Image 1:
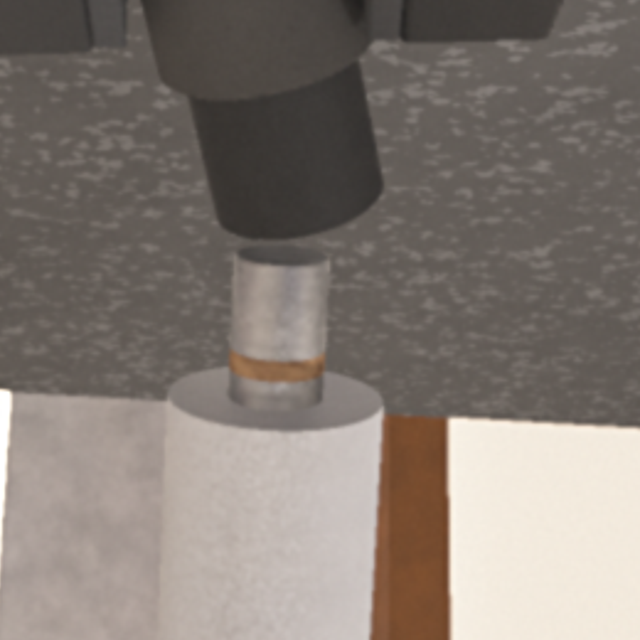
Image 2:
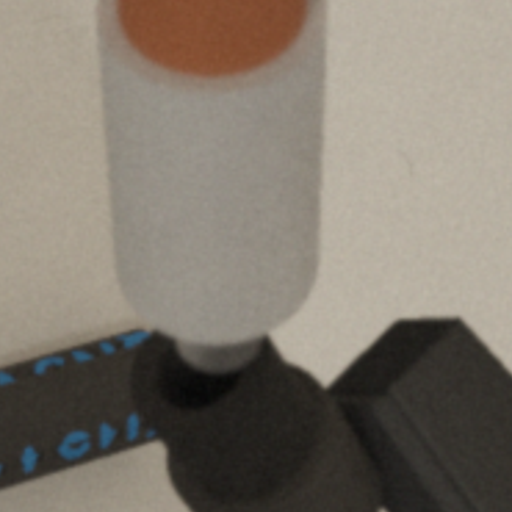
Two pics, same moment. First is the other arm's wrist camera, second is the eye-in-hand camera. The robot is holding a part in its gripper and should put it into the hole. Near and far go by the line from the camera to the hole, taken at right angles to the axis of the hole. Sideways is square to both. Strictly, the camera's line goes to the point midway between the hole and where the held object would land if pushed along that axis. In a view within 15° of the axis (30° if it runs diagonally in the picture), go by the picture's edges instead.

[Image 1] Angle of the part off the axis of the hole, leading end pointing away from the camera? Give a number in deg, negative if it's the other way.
+14
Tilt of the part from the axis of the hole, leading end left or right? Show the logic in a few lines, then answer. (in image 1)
Leading end at (282, 255)
20 mm back along its center line: (268, 529)
If it were straight, that would be at (335, 490)
The difference has a component of 72.0 px left
At about 13.84 px/mm, that's 72.0 / 13.84 = 5.2 mm
Its rear end leans asin(5.2 / 20) = 15° that way, so its leading end points right
Answer: right
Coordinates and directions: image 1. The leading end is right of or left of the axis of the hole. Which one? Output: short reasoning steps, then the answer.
Leading end at (282, 255), hole at (299, 197)
Gap along the axis ≈ 3.1 mm
Pushed straight in, it lands at (273, 216)
Its miss has a component of 29.9 px left
Scale that way ≈ 14.47 px/mm
Offset = 29.9 / 14.47 = 2.1 mm
Answer: left
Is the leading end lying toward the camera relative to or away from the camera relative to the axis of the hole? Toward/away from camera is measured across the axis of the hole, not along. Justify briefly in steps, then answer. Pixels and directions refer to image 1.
Image 1: leading end at (282, 255), hole at (299, 197)
Image 2: leading end at (218, 337), hole at (198, 365)
Let g be the gap along the axis, d the offset away from image 1's camera, and s the offset to the right in image 1
s ≈ -2.1 mm
In image 1 it looks 3.6 mm out along the axis: 0.9 g - 0.44 d = 3.6
In image 2 it looks 0.8 mm out along the axis: 0.63 g + 0.75 d - 0.18 s = 0.8
Solving: g = 3.0 mm, d = -2.0 mm
Answer: toward
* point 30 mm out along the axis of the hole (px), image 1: (376, 544)
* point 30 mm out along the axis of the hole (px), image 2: (41, 140)
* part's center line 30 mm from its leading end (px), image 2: (213, 82)
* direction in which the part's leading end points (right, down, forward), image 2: [0.00, 0.70, 0.72]
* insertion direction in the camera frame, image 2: [0.35, 0.65, 0.68]
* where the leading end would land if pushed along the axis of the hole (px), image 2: (232, 358)
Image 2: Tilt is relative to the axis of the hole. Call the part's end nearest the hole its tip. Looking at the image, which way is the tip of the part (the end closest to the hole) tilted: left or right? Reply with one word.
left
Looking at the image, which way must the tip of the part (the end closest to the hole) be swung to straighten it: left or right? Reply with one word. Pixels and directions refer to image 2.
right
